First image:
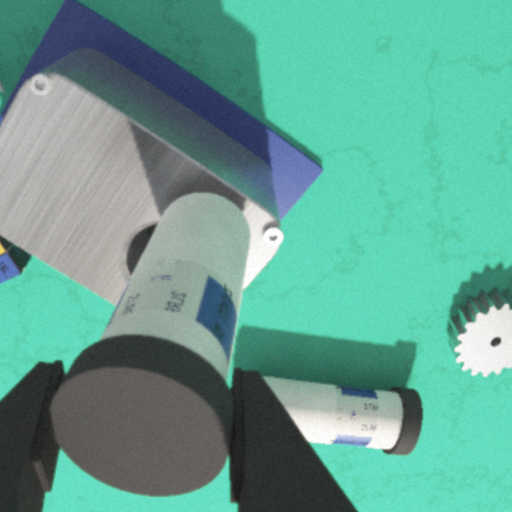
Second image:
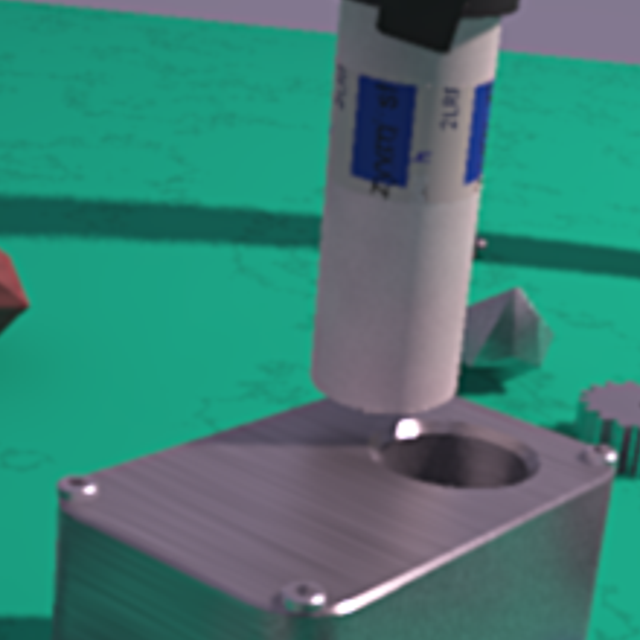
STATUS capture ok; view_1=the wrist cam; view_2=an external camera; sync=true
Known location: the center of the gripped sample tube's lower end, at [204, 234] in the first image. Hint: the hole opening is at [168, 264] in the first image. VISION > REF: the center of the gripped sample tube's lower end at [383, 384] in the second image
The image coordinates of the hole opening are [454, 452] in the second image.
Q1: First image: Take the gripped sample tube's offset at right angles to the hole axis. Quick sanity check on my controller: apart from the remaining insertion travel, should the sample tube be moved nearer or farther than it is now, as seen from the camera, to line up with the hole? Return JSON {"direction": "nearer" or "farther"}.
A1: {"direction": "farther"}
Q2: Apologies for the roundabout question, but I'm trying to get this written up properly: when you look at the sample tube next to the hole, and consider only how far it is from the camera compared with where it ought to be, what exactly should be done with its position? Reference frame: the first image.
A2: Move it farther from the camera
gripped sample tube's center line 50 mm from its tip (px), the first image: [174, 328]
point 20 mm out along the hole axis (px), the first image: [161, 297]
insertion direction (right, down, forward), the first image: [0.11, -0.50, 0.86]
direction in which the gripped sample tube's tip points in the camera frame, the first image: [0.20, -0.49, 0.85]
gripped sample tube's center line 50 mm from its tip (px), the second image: [408, 138]
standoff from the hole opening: 7.6 mm
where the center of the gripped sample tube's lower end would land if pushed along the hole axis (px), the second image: [379, 420]
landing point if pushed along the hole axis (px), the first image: [205, 223]
